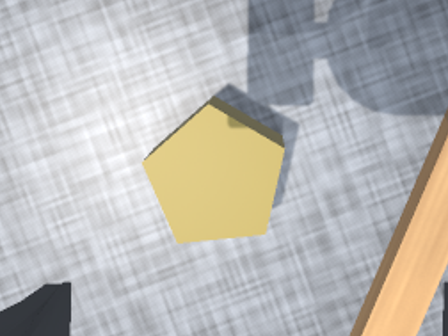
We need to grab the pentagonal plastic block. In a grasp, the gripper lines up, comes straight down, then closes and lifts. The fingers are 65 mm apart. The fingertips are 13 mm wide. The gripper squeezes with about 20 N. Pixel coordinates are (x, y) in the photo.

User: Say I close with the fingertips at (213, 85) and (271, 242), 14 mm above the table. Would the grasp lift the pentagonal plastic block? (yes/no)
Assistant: yes
